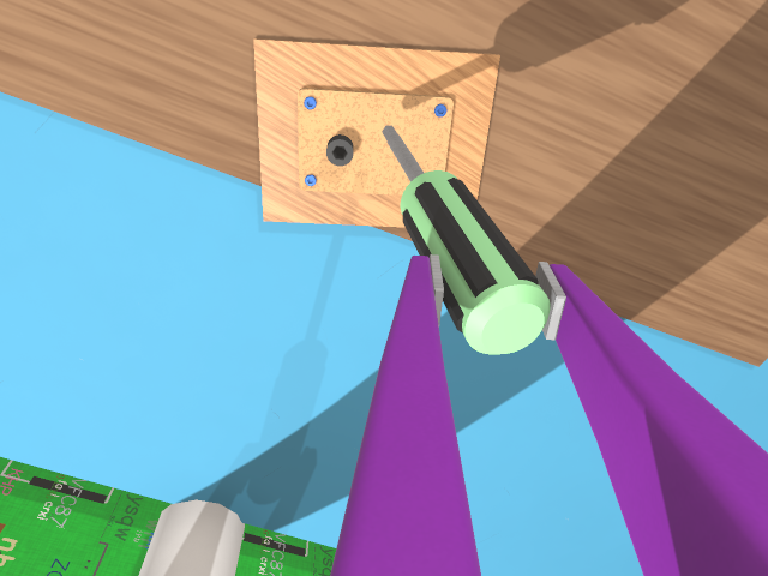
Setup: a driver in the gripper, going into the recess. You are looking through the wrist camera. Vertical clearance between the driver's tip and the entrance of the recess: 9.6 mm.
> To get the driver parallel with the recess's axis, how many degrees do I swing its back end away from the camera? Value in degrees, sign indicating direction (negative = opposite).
-6.4

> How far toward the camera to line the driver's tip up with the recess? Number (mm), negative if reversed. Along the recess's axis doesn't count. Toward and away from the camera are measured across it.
-12.0

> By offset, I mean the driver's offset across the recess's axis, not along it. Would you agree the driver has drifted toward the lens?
Yes

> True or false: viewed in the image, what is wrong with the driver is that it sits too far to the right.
True

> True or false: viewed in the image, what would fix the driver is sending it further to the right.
False

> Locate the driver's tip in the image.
(388, 131)

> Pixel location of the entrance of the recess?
(339, 153)

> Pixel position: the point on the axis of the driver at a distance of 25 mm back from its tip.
(403, 155)

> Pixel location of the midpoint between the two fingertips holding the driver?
(485, 278)

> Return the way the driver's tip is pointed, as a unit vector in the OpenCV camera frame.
[-0.22, -0.59, 0.78]

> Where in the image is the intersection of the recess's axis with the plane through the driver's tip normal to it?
(339, 159)

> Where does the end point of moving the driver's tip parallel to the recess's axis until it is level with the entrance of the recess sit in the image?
(387, 125)

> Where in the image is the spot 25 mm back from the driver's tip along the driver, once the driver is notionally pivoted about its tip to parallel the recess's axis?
(391, 148)

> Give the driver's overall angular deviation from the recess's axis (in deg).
12.6
